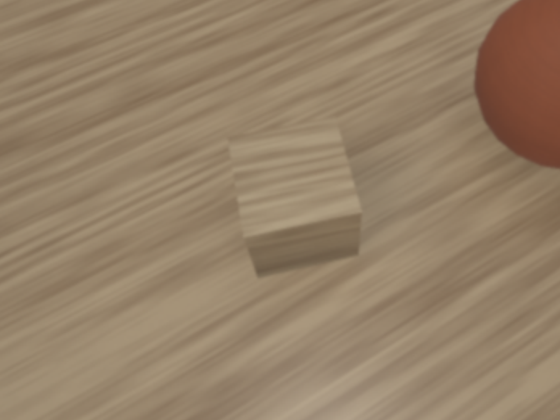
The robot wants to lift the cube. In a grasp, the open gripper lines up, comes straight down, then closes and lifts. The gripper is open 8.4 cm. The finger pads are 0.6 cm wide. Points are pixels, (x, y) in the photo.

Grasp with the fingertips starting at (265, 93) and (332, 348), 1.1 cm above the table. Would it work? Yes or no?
Yes
